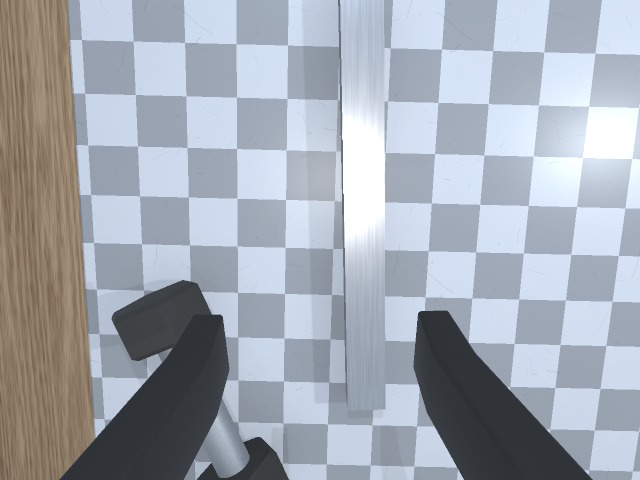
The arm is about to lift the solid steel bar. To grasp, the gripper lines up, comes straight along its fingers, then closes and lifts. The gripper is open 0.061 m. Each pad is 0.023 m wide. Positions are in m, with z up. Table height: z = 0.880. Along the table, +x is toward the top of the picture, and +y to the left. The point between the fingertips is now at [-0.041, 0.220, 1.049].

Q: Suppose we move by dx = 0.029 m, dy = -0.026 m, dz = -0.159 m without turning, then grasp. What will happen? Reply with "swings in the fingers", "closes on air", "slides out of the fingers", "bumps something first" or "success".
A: success

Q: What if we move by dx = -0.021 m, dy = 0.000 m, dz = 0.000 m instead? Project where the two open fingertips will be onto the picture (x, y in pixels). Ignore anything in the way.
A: [228, 405] and [413, 402]

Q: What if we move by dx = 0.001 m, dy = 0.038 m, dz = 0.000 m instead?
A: [109, 341] and [299, 338]

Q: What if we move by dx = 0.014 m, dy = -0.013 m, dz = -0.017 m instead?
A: [271, 286] and [443, 283]

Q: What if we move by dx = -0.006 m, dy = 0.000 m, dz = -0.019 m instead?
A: [237, 339] and [404, 336]
